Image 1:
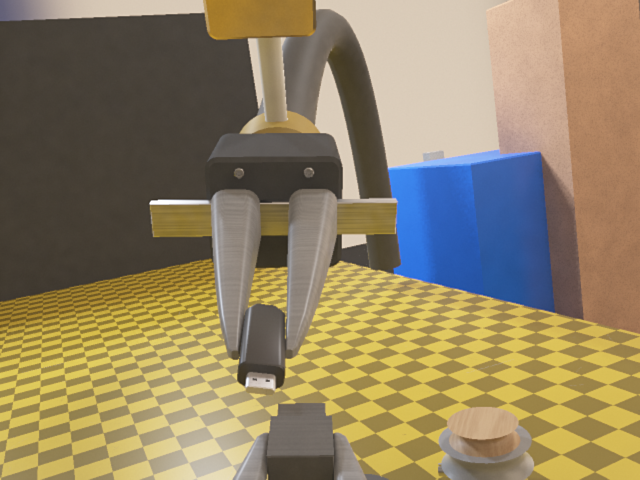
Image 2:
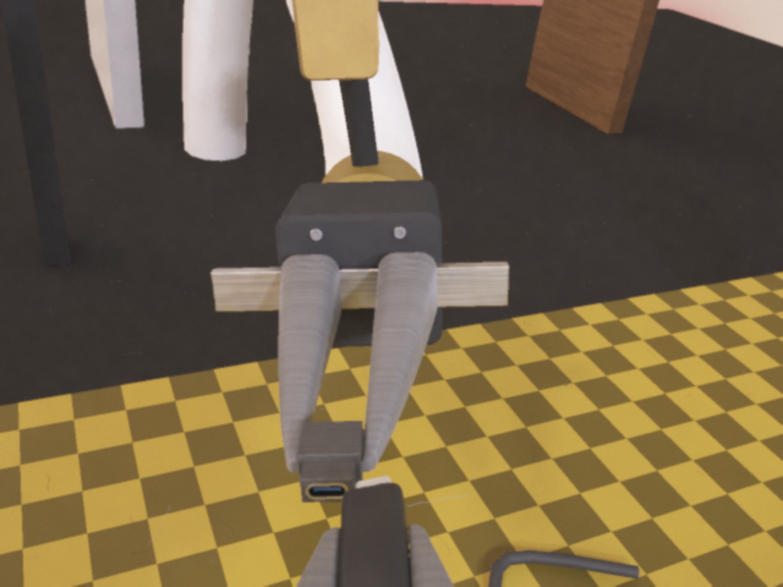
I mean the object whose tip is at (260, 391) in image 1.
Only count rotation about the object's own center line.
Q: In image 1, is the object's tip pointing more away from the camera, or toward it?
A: Toward

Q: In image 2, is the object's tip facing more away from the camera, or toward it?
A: Away

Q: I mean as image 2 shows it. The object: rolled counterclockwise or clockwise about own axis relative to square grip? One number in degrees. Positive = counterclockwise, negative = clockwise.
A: 9

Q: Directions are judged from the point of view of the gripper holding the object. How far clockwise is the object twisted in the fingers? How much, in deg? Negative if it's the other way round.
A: -9

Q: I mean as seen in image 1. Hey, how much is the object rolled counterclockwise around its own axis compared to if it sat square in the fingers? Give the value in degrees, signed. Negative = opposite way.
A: -9

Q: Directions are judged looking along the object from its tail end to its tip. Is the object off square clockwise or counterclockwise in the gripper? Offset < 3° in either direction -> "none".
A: Counterclockwise
